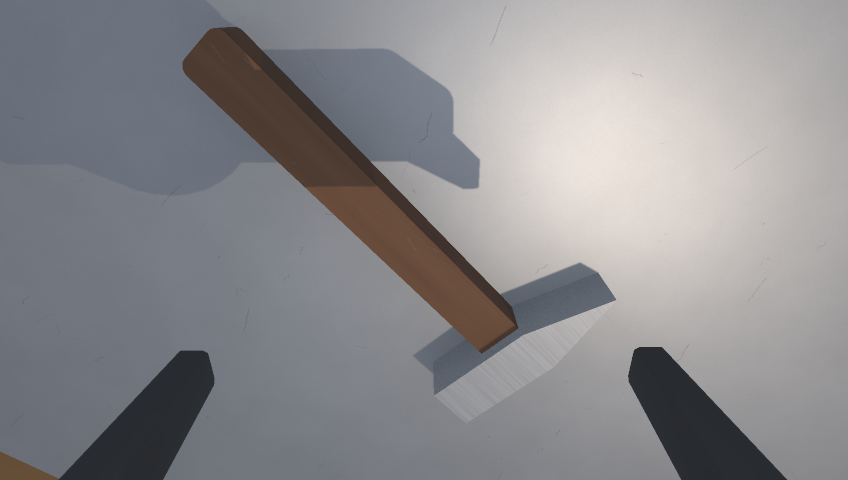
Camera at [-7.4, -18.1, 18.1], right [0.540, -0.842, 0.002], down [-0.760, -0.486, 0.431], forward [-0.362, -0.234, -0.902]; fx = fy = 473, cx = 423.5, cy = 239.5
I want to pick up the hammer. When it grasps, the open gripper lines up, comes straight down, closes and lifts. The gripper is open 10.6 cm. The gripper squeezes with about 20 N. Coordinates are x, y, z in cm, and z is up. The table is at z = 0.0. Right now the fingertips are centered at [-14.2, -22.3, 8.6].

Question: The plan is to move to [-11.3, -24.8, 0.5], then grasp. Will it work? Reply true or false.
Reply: false

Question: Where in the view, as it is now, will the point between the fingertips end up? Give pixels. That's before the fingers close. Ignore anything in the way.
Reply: [513, 206]

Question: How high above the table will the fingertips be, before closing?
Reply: 0.5 cm

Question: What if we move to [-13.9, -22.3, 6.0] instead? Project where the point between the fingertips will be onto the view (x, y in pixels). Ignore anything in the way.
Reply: [426, 300]

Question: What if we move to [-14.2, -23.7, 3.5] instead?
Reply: [453, 285]

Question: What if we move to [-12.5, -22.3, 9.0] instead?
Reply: [459, 328]

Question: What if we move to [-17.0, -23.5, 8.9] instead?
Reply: [399, 456]

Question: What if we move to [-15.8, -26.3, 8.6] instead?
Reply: [507, 461]
